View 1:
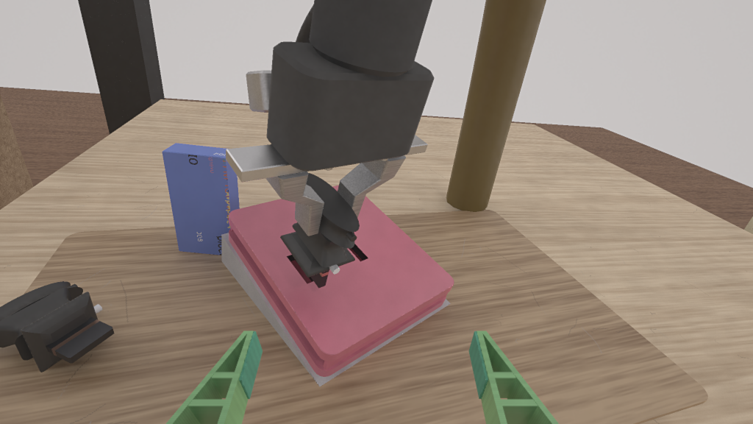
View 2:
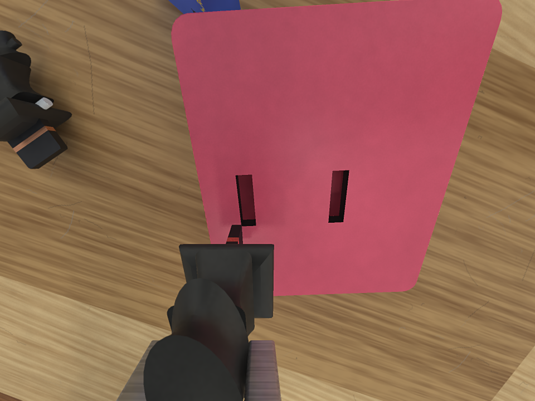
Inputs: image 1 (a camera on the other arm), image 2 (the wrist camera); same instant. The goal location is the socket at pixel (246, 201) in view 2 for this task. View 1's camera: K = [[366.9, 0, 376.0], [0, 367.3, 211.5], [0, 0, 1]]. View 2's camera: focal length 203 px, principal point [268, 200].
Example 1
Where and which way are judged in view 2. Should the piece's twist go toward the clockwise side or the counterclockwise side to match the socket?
counterclockwise

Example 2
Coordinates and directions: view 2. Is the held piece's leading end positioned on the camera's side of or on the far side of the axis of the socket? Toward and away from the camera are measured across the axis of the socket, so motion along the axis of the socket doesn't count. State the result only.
Far side

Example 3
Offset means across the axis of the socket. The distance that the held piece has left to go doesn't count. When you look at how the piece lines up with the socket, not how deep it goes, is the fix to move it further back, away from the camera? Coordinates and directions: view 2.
No
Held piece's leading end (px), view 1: [312, 274]
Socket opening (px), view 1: [301, 267]
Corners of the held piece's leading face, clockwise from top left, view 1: [300, 262], [306, 260], [324, 286], [318, 288]
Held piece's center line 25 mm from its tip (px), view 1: [317, 247]
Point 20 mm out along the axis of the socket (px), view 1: [305, 248]
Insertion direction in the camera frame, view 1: [-0.24, 0.77, 0.59]
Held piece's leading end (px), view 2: [238, 246]
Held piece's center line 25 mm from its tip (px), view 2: [230, 284]
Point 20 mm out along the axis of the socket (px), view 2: [241, 220]
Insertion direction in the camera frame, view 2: [0.00, -0.40, 0.92]
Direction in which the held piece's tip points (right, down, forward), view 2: [0.00, -0.40, 0.92]
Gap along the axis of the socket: 13.6 mm
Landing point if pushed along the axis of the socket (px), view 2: [241, 231]
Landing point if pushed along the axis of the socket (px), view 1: [309, 287]

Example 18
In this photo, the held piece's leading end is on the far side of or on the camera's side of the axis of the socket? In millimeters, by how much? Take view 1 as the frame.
16.7 mm to the camera's side

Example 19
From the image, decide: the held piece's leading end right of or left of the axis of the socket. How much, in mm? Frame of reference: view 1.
8.3 mm right

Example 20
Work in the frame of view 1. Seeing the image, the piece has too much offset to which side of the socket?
The right
